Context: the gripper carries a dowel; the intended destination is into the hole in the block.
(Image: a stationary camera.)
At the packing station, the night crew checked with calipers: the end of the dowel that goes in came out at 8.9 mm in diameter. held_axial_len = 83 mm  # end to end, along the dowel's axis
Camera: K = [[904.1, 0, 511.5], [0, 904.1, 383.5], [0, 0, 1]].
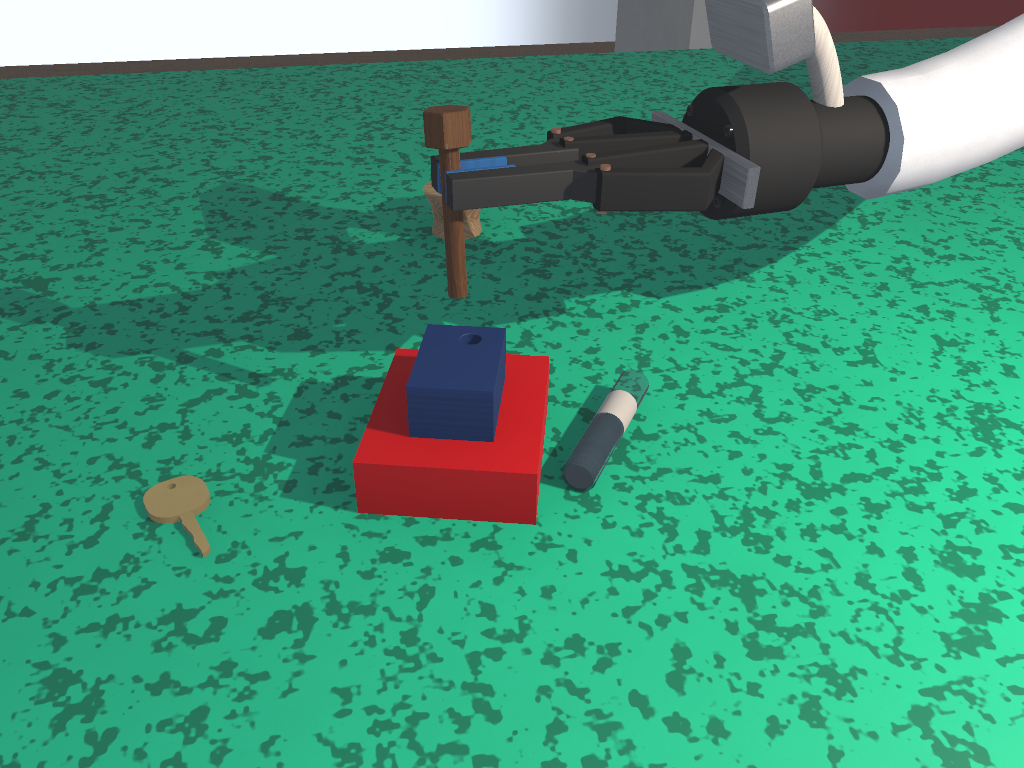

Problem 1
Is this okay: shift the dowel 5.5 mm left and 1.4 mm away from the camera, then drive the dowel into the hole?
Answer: No. That move goes the wrong way. Swing the dowel's back end 6° toward the camera, pivoting on its tip. Shift the dowel 5.5 mm right and 1.4 mm away from the camera. Then guide it straight in.
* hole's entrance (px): [470, 338]
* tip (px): [458, 294]
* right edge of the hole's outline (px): [481, 338]
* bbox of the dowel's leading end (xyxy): [448, 291, 467, 298]
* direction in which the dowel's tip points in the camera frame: [0.03, 0.89, 0.45]
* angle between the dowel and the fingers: 91°
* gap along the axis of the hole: 24.2 mm
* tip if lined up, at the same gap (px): [469, 293]
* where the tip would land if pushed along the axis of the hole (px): [459, 340]
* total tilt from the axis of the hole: 6°
